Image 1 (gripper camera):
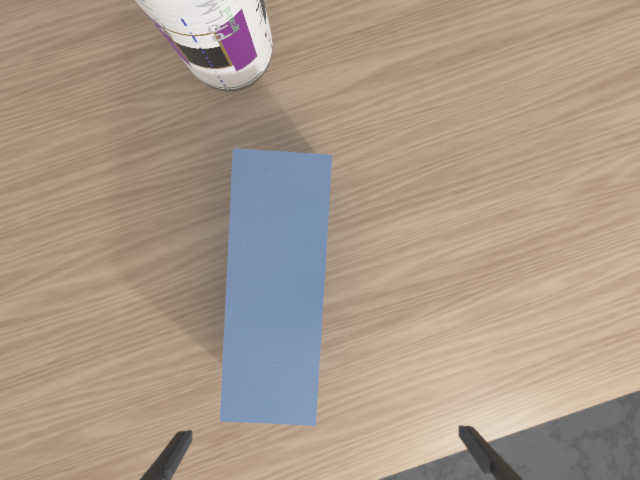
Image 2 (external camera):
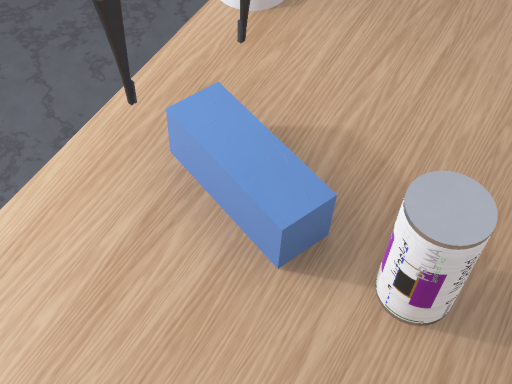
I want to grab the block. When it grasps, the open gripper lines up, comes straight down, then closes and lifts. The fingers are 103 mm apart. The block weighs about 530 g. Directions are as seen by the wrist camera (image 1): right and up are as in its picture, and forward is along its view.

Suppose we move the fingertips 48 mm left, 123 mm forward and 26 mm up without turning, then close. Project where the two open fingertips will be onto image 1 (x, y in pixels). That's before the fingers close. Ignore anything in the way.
[187, 306] and [328, 305]

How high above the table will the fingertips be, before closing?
14 mm

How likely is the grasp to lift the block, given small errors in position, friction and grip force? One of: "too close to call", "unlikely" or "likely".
likely

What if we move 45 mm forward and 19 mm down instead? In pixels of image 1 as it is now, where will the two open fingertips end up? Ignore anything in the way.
[224, 423] and [424, 420]

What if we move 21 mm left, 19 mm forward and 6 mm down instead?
[159, 423] and [392, 419]

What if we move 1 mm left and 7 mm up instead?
[190, 415] and [455, 411]

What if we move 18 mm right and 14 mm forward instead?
[247, 417] and [488, 413]
